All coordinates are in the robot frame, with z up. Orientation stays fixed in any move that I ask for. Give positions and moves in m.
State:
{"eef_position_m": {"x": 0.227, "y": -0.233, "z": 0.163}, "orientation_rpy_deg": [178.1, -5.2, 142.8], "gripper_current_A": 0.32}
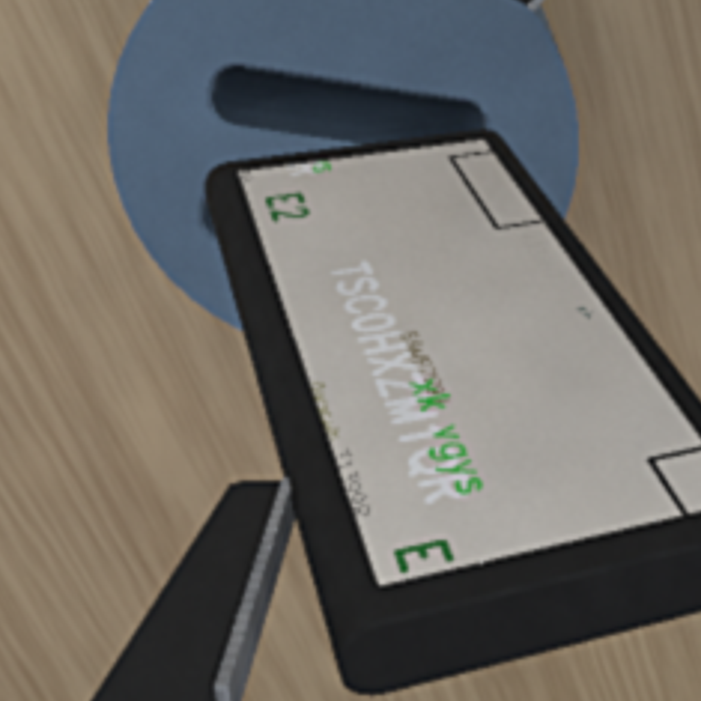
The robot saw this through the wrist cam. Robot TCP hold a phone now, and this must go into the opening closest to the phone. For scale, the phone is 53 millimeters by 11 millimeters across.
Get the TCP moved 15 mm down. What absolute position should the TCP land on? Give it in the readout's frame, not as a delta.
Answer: {"x": 0.227, "y": -0.233, "z": 0.148}
